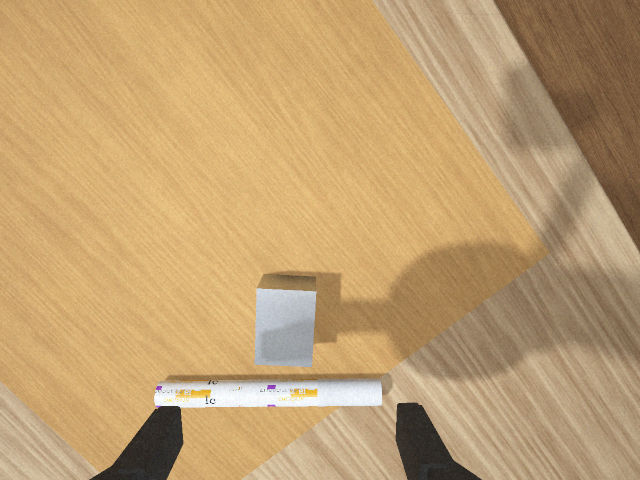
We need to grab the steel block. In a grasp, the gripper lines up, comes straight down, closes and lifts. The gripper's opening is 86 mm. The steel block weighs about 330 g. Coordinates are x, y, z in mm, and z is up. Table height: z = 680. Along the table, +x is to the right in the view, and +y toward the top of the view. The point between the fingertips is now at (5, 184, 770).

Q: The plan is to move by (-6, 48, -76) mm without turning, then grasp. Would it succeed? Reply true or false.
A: false

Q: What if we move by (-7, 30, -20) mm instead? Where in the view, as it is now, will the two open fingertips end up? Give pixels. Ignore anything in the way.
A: (177, 333) and (372, 331)

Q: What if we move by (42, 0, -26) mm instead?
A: (291, 386) and (472, 384)
